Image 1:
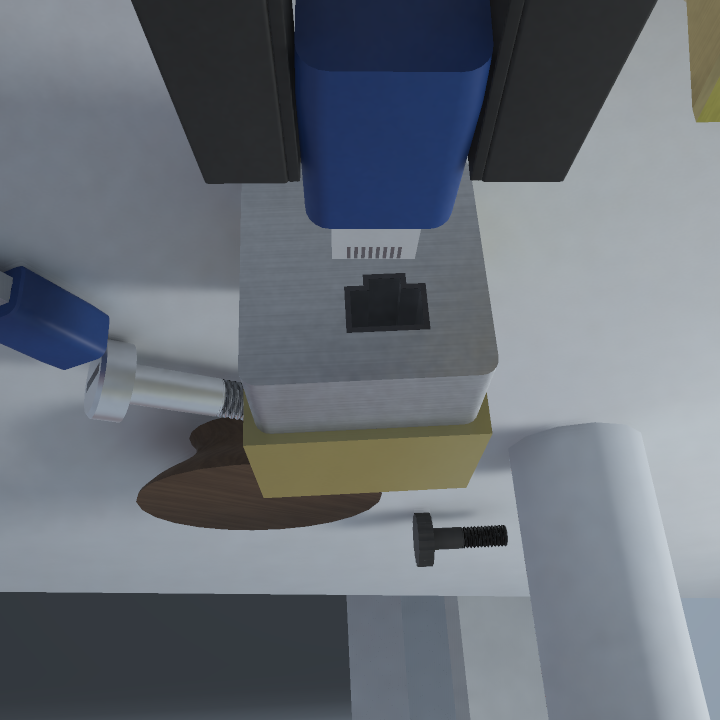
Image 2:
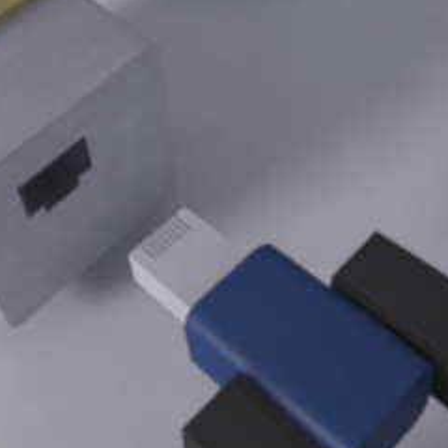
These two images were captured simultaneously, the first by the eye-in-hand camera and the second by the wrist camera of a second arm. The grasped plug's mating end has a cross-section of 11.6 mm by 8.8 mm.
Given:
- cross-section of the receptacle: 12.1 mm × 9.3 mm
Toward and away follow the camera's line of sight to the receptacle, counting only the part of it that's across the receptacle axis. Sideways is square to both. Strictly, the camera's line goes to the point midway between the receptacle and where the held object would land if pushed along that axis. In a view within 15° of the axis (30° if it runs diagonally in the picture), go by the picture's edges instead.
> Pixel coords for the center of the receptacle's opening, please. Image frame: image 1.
(386, 307)
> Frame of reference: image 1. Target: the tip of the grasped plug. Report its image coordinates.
(372, 238)
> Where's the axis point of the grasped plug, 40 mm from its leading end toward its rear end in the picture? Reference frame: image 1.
(391, 31)
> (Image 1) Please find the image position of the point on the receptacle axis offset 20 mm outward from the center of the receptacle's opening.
(392, 238)
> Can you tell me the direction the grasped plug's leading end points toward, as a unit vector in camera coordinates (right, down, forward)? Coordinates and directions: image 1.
[-0.03, 0.32, 0.95]
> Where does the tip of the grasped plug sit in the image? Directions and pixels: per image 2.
(159, 242)
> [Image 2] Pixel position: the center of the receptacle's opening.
(56, 177)
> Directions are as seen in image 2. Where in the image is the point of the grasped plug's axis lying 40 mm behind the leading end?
(372, 418)
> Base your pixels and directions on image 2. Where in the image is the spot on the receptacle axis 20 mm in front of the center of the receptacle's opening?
(139, 252)
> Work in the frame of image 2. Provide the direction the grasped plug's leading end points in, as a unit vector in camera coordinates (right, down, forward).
[-0.68, -0.44, 0.58]
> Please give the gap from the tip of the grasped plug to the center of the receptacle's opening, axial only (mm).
21 mm
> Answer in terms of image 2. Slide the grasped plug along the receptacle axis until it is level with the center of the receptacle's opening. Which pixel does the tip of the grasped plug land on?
(69, 162)
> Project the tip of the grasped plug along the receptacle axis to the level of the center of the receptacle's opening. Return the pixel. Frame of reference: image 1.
(369, 313)
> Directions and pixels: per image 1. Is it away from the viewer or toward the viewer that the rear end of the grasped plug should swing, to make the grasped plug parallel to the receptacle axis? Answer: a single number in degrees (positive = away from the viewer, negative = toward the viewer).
7
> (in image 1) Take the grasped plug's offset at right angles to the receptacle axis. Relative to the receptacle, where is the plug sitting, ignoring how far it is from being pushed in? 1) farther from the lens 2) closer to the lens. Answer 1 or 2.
2
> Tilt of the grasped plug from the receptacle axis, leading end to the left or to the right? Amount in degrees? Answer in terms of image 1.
left, 1°
